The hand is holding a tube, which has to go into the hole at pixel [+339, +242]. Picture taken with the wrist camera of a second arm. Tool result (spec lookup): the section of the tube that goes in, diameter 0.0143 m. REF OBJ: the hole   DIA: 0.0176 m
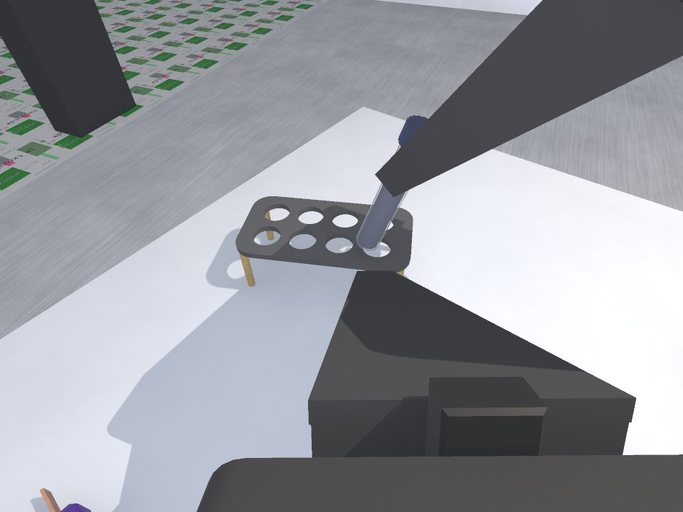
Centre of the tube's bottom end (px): (366,242)
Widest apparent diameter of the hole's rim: 28 px
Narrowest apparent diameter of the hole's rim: 20 px
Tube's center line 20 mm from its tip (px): (378,220)
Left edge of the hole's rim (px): (325,242)
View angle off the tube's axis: 45.1°
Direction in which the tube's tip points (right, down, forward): [-0.27, 0.61, 0.74]
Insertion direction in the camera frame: [0.02, 0.69, 0.72]
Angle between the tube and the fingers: 22.1°
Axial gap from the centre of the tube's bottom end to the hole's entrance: 4 mm
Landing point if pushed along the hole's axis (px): (366,247)
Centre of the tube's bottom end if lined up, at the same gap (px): (339,238)

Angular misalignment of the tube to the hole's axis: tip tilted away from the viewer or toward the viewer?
Away

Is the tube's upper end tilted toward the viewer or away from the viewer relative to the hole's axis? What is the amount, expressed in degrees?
4.4° toward

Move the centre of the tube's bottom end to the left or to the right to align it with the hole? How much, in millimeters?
17 mm left

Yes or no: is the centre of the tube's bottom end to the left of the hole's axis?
No

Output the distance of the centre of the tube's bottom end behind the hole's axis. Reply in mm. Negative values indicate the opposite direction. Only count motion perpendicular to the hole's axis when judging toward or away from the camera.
-4

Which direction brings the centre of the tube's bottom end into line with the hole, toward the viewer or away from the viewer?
Away

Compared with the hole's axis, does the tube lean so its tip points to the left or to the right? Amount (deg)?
16.8° left

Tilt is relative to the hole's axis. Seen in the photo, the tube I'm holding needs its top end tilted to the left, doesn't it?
Yes
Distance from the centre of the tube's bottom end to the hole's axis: 17 mm
